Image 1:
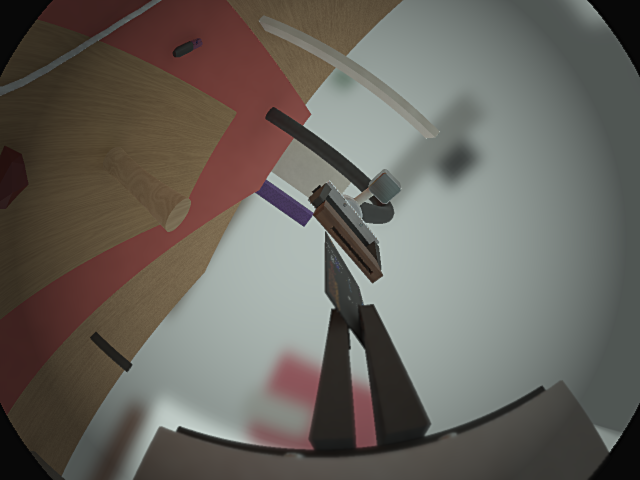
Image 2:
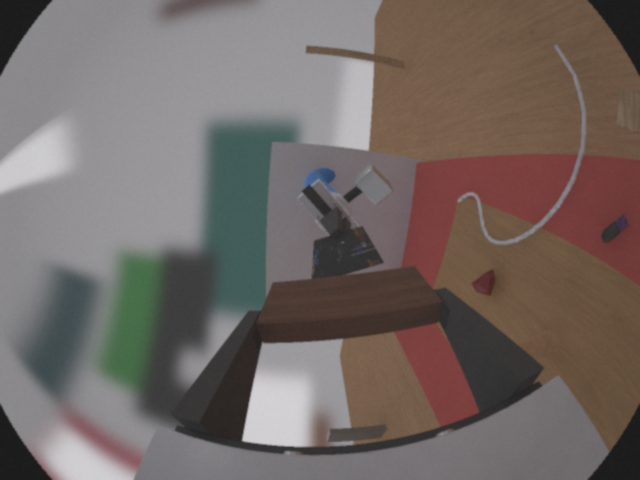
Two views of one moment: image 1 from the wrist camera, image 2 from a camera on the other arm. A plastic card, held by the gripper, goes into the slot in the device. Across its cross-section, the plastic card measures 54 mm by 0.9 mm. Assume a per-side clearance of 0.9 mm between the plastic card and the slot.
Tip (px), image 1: (343, 260)
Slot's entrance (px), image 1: (352, 251)
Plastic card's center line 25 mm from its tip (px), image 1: (345, 275)
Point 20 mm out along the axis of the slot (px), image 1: (354, 260)
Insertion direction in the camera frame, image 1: [0.06, -0.30, 0.95]
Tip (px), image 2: (347, 273)
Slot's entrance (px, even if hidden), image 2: (338, 284)
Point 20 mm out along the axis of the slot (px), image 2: (336, 269)
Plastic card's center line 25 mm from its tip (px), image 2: (344, 258)
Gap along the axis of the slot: 24.0 mm
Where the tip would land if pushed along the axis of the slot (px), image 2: (351, 291)
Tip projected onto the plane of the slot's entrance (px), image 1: (341, 250)

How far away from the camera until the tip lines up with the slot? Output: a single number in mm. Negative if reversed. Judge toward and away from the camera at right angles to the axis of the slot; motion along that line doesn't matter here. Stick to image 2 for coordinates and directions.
-6.9

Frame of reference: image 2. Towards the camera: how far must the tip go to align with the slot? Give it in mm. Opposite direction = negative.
+6.9

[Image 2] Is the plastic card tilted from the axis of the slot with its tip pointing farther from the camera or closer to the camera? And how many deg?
1.6 degrees farther

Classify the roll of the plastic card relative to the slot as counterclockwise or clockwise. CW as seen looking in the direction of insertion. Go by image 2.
Clockwise

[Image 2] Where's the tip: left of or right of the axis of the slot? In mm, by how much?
6.8 mm right

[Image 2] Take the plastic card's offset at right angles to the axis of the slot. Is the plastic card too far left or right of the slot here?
right

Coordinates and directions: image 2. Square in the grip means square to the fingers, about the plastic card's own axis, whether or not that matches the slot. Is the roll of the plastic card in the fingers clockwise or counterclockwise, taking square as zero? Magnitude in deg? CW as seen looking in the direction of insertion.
23.1 degrees counterclockwise
